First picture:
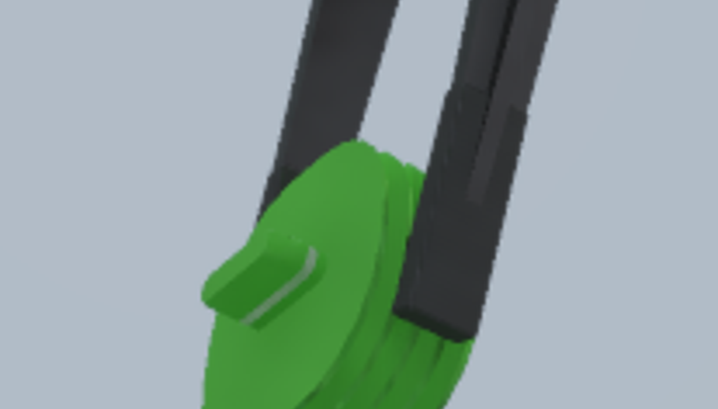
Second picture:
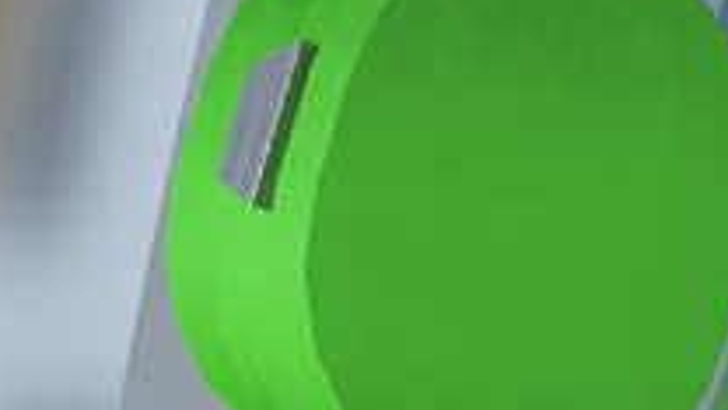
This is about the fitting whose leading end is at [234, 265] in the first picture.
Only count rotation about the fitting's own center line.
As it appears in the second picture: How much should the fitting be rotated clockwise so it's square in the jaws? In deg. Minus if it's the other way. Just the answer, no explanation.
-17
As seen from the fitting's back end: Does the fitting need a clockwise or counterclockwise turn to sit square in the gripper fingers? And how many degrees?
17° counterclockwise
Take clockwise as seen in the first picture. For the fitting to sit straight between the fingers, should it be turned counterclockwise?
no
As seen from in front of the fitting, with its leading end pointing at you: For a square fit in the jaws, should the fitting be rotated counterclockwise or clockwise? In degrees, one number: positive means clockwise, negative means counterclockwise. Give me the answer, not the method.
17
